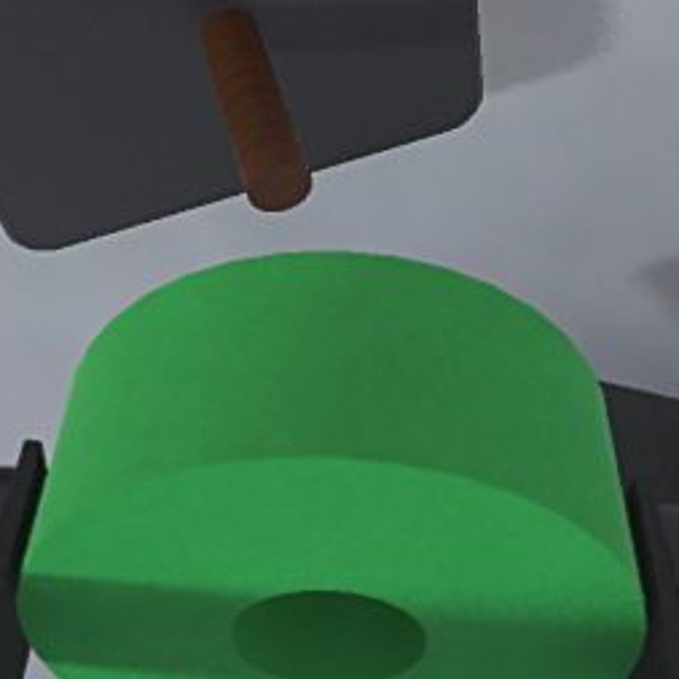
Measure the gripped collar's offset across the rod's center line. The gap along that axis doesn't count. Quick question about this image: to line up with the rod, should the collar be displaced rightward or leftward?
It should be displaced rightward.

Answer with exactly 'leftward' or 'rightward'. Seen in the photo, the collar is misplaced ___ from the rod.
leftward

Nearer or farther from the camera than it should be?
farther

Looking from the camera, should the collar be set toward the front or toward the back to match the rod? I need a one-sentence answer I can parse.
It should be set toward the front.

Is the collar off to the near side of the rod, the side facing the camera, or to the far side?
far

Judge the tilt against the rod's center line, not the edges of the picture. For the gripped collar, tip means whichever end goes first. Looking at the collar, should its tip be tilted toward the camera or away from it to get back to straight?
toward

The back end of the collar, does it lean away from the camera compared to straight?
No

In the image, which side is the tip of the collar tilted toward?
Right
